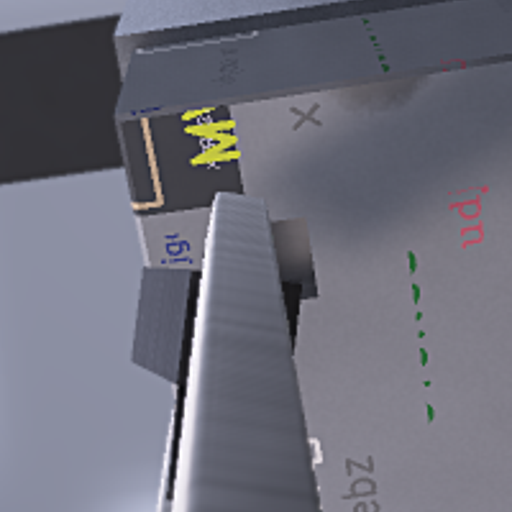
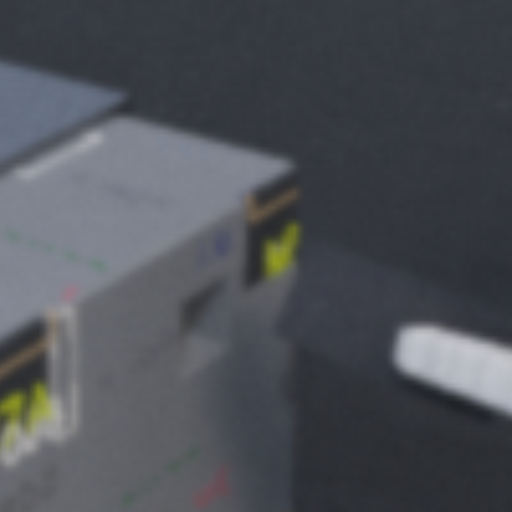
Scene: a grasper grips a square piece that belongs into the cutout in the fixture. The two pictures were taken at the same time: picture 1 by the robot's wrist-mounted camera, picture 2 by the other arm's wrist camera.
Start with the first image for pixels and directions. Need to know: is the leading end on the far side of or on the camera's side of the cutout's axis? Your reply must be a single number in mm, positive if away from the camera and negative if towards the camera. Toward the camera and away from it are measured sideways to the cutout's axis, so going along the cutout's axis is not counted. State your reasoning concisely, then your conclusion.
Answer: The first image: leading end at (183, 320), cutout at (267, 264)
The second image: leading end at (291, 284), cutout at (205, 326)
Let g be the gap along the axis, d the offset away from the first image's camera, and s the offset to the right in the first image
s ≈ -10.3 mm
In the first image it looks 6.1 mm out along the axis: 0.43 g + 0.9 d + 0.07 s = 6.1
In the second image it looks 8.3 mm out along the axis: 0.87 g - 0.45 d + 0.2 s = 8.3
Solving: g = 12.7 mm, d = 1.5 mm
Answer: 1.5

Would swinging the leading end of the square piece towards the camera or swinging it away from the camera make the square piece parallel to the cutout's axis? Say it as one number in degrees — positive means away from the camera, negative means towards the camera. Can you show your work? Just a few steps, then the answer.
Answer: Leading end at (183, 320)
10 mm back along its center line: (202, 324)
If it were straight, that would be at (180, 361)
The difference has a component of 32.1 px towards the camera
At about 7.73 px/mm, that's 32.1 / 7.73 = 4.2 mm
Its rear end leans asin(4.2 / 10) = 25° that way, so its leading end points away from the camera
Answer: -25

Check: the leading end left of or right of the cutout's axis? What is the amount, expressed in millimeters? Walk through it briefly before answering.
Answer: Leading end at (183, 320), cutout at (267, 264)
Gap along the axis ≈ 12.7 mm
Pushed straight in, it lands at (187, 273)
Its miss has a component of 80.2 px left
Scale that way ≈ 7.77 px/mm
Offset = 80.2 / 7.77 = 10.3 mm
Answer: left, 10.3 mm

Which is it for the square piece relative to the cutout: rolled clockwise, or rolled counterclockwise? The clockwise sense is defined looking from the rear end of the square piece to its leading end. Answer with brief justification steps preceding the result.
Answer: Across its leading end, its midline runs from (177, 367) to (189, 273)
Matched to the cutout, that would run from (194, 366) to (173, 273)
So it's rolled about 20° clockwise
Answer: clockwise

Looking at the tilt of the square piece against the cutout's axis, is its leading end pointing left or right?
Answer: left
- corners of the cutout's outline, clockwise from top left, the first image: (214, 230), (305, 216), (318, 297), (229, 310)
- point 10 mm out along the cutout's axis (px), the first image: (269, 299)
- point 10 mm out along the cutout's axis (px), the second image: (270, 350)
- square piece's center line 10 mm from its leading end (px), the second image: (369, 315)
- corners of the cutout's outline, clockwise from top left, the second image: (179, 304), (230, 272), (230, 347), (179, 381)
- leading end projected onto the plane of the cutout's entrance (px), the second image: (206, 256)

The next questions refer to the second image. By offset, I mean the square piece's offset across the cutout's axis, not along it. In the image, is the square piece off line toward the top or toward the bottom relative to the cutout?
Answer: Toward the top

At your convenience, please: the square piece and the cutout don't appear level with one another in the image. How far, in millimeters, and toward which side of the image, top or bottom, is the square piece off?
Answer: Toward the top, 8.9 mm

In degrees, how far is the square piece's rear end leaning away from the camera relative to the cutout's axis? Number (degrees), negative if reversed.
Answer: 29

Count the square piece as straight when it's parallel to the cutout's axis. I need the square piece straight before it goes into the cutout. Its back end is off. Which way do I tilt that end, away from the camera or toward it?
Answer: Toward the camera.
